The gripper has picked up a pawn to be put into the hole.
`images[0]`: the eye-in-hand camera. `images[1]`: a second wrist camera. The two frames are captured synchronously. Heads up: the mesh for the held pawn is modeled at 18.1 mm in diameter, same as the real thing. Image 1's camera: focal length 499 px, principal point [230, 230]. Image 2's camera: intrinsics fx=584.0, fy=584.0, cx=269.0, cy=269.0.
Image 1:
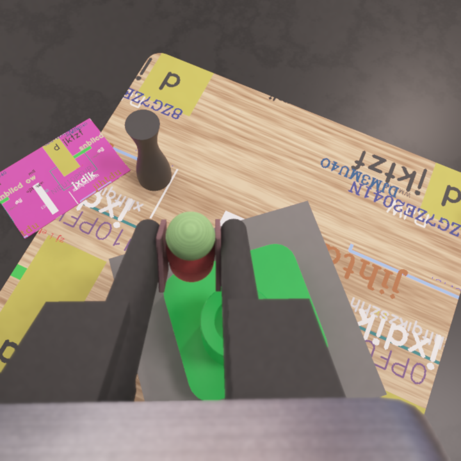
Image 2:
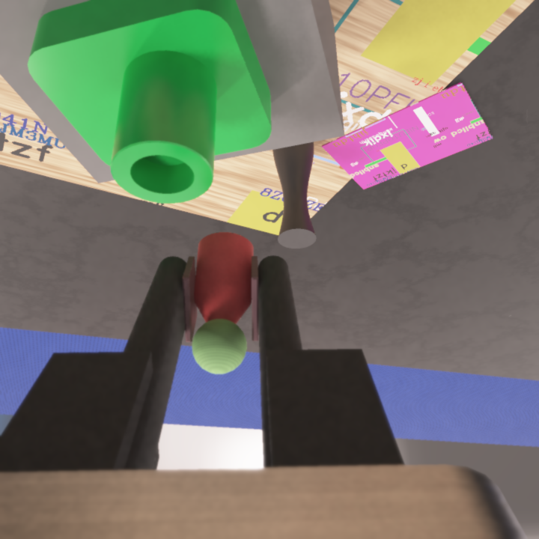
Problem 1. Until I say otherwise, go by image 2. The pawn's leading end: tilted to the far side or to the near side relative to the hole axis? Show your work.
Leading end at [226, 247]
30 mm back along its center line: [220, 329]
If it were straight, that would be at [223, 331]
The difference has a component of 2.2 px to the near side
At about 1.26 px/mm, that's 2.2 / 1.26 = 1.7 mm
Its tail end leans asin(1.7 / 30) = 3° that way, so its leading end points to the far side
Final answer: far side
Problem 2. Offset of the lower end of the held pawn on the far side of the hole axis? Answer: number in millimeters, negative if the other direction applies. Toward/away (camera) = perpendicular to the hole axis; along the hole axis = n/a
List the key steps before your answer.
Leading end at [226, 247], hole at [162, 175]
Gap along the axis ≈ 12.2 mm
Pushed straight in, it lands at [226, 215]
Its miss has a component of 35.8 px to the far side
Scale that way ≈ 1.79 px/mm
Offset = 35.8 / 1.79 = 20.0 mm
Final answer: 20.0
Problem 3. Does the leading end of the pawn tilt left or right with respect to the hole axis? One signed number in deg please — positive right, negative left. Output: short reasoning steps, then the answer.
Leading end at [226, 247]
30 mm back along its center line: [220, 329]
If it were straight, that would be at [223, 331]
The difference has a component of 3.7 px left
At about 3.3 px/mm, that's 3.7 / 3.3 = 1.1 mm
Its tail end leans asin(1.1 / 30) = 2° that way, so its leading end points right
Final answer: 2
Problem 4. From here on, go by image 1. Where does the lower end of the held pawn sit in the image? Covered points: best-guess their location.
[191, 260]
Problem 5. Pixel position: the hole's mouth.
[237, 320]
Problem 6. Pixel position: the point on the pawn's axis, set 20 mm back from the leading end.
[191, 247]
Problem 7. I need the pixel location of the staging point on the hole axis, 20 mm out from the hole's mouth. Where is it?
[240, 311]
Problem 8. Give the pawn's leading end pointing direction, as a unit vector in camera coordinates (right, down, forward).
[-0.07, 0.28, 0.96]
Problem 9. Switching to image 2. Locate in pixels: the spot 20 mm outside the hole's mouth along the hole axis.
[157, 231]
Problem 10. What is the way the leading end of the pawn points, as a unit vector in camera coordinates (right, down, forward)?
[0.02, -0.85, 0.53]
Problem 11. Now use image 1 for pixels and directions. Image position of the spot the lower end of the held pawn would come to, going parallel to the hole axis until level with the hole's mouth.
[192, 268]
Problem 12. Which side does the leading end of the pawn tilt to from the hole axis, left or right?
left
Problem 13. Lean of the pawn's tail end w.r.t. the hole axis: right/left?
right
